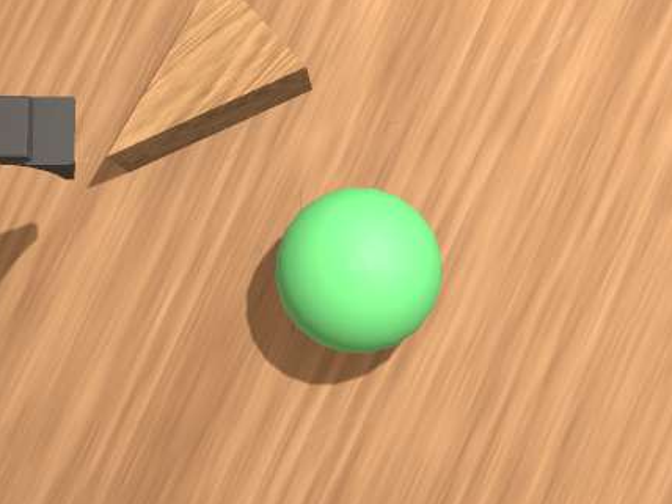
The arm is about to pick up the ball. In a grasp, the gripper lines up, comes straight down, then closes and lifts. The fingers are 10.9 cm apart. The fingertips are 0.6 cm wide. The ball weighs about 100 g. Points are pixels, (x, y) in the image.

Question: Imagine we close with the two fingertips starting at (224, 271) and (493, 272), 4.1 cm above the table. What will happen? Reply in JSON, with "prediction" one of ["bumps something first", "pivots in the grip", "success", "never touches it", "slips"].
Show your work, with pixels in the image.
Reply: Way in: clear.
The fingers overlap it by 2.7 cm from their tips.
Width at the pads: 6.5 cm
Once gripped, the pads press on it about 10° from head-on.
Weight: about 100 g
Center of mass: (358, 270), 0.2 cm horizontally from the middle of where it's gripped
The pads can hold that.
Answer: {"prediction": "success"}
